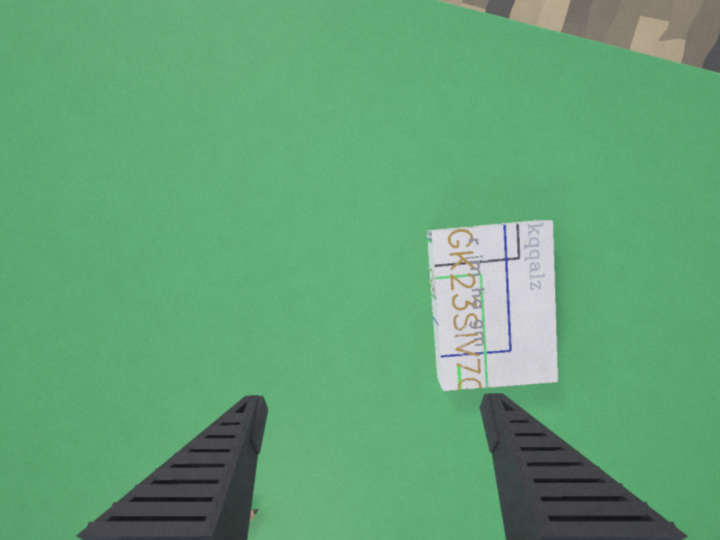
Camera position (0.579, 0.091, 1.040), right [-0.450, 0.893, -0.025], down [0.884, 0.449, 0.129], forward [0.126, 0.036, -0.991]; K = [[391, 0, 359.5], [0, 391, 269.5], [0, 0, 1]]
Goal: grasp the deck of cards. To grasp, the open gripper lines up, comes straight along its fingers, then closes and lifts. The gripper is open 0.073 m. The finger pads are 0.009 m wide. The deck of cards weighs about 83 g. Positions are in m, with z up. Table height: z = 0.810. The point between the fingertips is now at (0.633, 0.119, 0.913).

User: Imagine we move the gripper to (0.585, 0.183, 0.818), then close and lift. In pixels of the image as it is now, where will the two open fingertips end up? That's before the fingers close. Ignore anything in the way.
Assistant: (445, 302) and (574, 300)

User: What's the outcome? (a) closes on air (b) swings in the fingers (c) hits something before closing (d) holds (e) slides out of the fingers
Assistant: c
